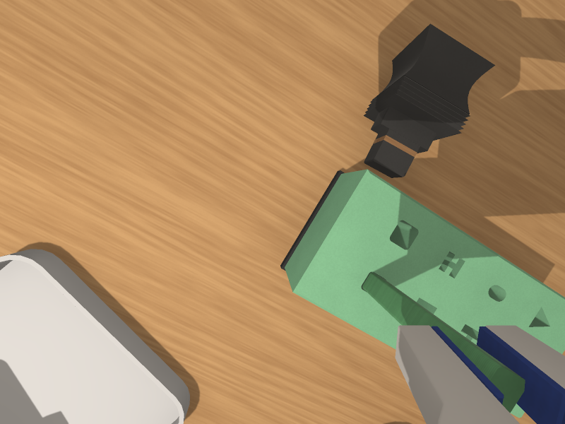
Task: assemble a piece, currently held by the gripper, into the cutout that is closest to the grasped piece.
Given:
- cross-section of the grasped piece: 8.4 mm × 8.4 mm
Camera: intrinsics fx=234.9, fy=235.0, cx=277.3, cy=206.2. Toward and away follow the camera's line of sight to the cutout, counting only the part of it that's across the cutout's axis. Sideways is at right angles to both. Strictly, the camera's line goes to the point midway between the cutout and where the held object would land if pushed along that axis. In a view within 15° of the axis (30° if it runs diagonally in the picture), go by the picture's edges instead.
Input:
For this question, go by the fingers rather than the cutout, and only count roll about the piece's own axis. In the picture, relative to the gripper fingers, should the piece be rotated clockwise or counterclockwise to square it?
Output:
It should be rotated counterclockwise.
